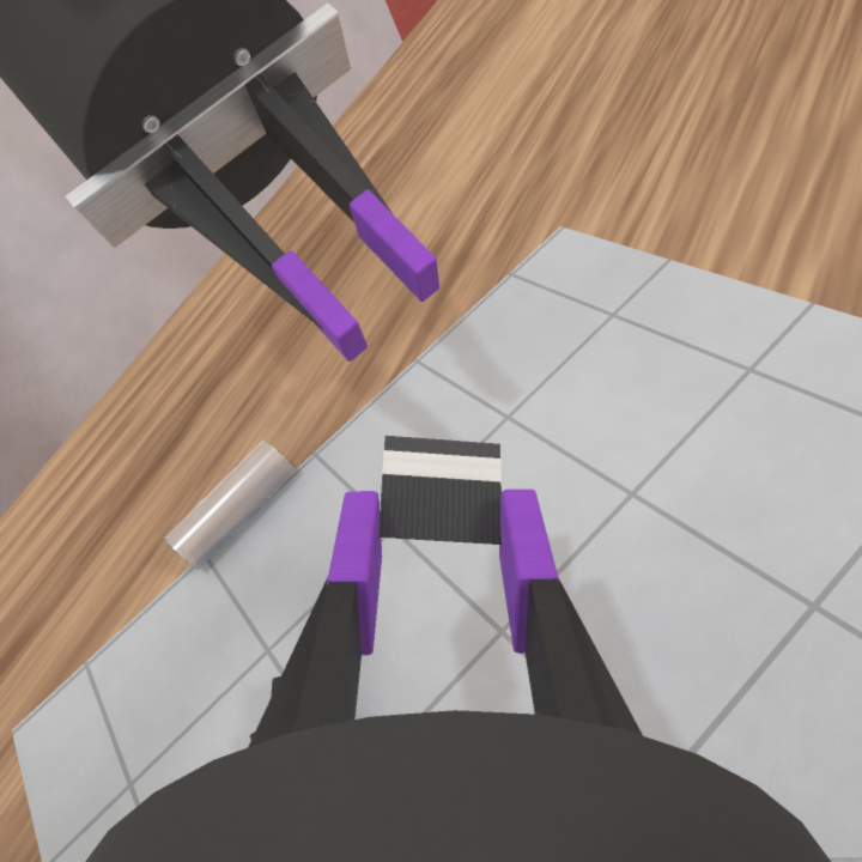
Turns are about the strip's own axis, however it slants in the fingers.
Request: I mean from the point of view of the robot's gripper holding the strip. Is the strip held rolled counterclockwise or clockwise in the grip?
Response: clockwise
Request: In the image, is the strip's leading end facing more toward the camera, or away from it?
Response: away
